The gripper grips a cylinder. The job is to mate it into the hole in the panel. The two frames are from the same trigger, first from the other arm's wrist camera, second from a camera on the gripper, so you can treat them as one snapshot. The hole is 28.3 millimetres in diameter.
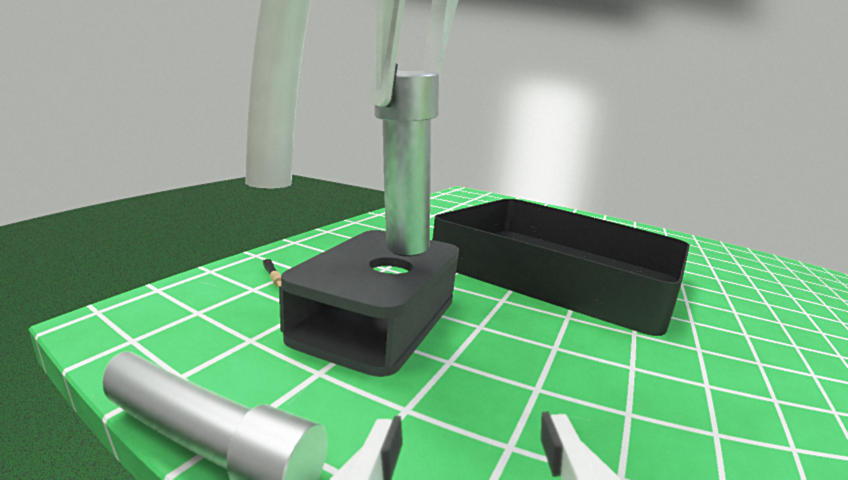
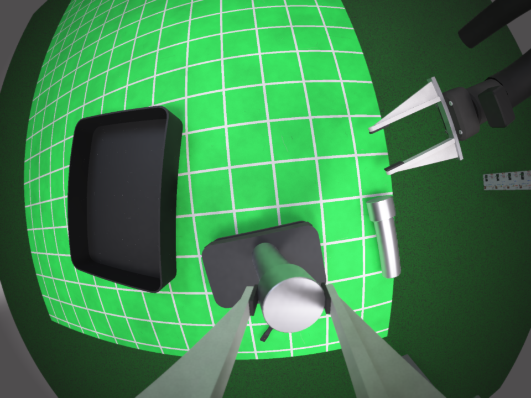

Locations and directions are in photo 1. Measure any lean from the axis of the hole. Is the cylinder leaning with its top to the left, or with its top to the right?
Top to the left

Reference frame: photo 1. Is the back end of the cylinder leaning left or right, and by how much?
Left, 6°

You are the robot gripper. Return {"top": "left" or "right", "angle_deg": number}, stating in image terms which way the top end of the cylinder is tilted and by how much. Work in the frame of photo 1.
{"top": "left", "angle_deg": 6}

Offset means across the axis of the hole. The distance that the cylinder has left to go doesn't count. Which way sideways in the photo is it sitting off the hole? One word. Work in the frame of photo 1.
right

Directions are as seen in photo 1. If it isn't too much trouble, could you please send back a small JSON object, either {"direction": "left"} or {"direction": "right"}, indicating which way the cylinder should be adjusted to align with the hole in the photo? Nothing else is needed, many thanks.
{"direction": "left"}

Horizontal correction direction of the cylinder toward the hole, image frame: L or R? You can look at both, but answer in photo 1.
L

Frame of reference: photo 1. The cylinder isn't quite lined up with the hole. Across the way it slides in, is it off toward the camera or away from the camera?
toward

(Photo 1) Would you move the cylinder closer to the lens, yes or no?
No

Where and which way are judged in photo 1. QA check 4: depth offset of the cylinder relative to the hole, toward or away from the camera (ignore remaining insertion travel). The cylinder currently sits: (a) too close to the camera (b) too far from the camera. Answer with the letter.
a

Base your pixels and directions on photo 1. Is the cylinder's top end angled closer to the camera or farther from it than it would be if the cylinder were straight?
It's angled closer to the camera.

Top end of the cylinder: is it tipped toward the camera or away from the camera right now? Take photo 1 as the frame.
toward
